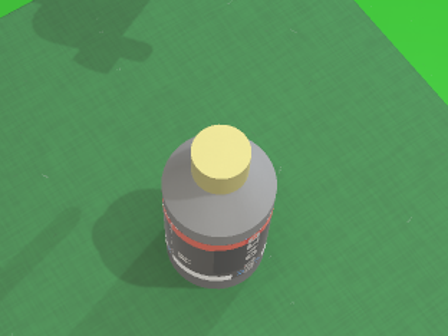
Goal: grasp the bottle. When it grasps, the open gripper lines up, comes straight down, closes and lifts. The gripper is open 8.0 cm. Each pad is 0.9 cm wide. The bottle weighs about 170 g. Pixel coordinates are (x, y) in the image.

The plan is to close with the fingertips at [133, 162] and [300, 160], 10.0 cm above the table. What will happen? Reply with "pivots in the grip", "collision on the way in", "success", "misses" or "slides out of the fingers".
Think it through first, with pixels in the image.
Way in: clear.
The fingers overlap it by 1.7 cm from their tips.
Width at the pads: 2.7 cm
Once gripped, the pads press on it about 10° from head-on.
Weight: about 170 g
Center of mass: [217, 209], 0.3 cm horizontally from the middle of where it's gripped
The pads can hold that.
Answer: success
